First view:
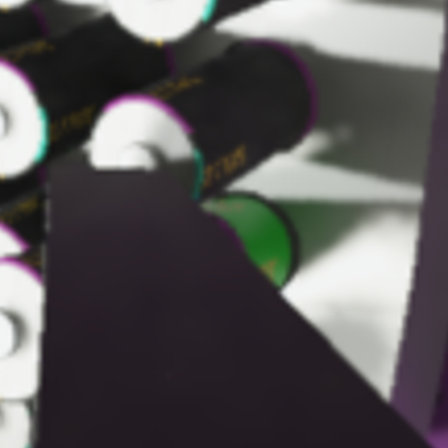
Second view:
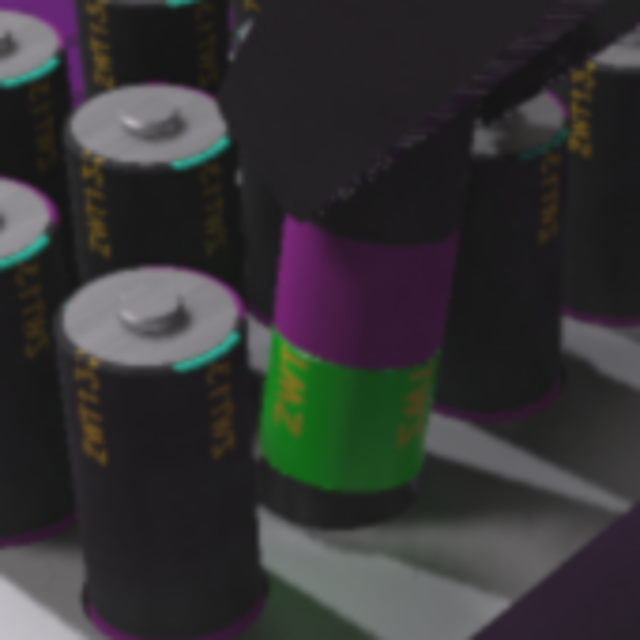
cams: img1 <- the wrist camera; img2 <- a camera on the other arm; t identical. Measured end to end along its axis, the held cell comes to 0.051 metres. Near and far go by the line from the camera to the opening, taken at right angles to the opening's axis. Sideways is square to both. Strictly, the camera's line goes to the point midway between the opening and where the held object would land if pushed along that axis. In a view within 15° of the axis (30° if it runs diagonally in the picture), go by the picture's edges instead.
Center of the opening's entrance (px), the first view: [248, 245]
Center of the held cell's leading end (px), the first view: [240, 251]
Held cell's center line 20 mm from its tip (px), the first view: [162, 279]
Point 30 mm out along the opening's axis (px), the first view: [119, 337]
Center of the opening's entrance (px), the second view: [339, 475]
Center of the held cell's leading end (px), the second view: [340, 453]
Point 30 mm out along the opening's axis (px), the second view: [330, 181]
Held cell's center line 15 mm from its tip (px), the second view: [362, 299]
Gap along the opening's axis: 2 mm
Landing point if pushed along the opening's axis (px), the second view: [341, 476]
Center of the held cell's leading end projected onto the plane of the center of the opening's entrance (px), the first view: [249, 244]
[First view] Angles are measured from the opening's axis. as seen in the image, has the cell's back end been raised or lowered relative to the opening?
it's been raised.
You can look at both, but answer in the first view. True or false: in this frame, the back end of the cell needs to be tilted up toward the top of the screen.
False
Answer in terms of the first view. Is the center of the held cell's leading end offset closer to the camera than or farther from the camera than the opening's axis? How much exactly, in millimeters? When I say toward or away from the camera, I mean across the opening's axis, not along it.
0 mm
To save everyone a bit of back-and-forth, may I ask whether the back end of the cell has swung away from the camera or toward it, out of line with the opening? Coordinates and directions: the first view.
Toward
